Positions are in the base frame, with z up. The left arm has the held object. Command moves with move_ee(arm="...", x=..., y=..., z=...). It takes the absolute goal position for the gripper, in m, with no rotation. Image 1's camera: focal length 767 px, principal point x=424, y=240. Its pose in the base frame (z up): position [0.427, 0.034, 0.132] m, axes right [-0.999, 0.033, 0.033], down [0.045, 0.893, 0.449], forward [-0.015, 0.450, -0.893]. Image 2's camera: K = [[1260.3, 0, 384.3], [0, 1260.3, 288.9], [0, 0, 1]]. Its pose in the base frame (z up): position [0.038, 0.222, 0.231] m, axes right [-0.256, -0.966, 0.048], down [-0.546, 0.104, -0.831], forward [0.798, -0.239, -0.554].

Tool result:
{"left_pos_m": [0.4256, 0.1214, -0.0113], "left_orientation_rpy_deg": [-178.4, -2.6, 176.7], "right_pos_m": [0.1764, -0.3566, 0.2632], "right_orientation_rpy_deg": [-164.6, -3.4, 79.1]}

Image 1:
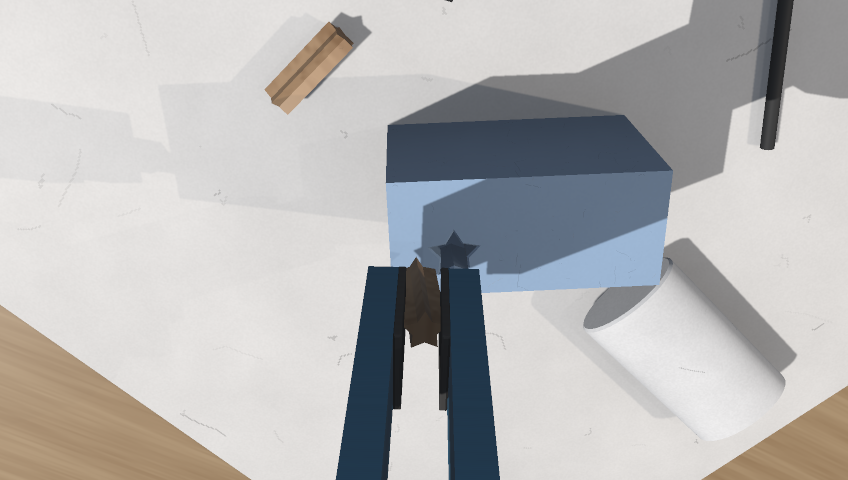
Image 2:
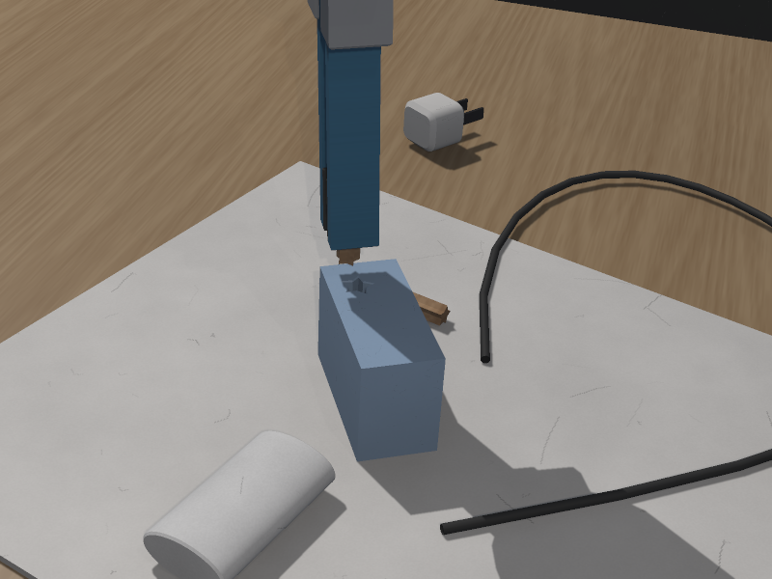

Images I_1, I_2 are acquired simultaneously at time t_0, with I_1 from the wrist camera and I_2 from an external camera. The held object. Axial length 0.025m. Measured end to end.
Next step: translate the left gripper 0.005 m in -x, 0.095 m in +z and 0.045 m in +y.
move_ee(arm="left", x=0.4206, y=0.1664, z=0.0837)

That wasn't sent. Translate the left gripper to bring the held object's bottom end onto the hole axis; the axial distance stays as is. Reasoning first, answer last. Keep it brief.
Now at [0.4256, 0.1214, -0.0113]
Move by [-0.0093, -0.0018, 0.0000]
x: 0.4256 - 0.0093 = 0.4163
y: 0.1214 - 0.0018 = 0.1196
z: -0.0113 + 0.0000 = -0.0113
Answer: move_ee(arm="left", x=0.4163, y=0.1196, z=-0.0113)
